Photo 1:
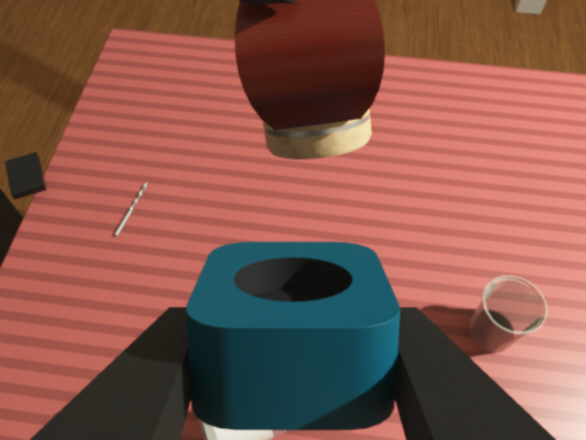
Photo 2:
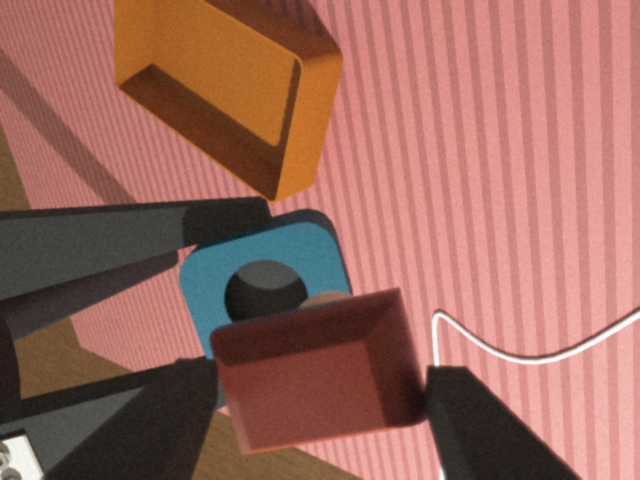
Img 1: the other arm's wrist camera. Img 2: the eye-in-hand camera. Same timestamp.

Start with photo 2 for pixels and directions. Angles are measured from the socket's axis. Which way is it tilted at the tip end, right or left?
right
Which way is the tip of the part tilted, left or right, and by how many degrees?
Right, 10 degrees
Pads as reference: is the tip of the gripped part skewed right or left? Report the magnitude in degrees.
Right, 10°
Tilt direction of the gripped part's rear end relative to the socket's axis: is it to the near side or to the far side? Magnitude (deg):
Near side, 4°
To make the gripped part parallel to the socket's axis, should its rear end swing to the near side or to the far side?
Far side
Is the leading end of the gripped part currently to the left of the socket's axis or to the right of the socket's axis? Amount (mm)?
Right, 16 mm
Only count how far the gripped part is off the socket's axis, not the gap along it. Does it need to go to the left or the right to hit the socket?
left
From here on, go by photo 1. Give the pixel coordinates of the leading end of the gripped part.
(318, 143)
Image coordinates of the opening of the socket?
(293, 277)
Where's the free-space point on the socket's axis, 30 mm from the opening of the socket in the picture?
(293, 91)
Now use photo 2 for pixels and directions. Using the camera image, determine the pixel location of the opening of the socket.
(266, 300)
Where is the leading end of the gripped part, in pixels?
(336, 336)
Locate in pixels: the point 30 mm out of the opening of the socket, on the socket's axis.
(249, 356)
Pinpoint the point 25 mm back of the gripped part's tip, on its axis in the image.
(311, 385)
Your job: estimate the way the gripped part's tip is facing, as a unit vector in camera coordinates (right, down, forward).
[0.18, -0.15, 0.97]
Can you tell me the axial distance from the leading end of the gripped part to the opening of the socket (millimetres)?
20 mm
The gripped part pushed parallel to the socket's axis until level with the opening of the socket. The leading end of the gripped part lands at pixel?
(335, 302)
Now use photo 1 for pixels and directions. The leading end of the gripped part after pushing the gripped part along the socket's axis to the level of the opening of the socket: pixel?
(317, 247)
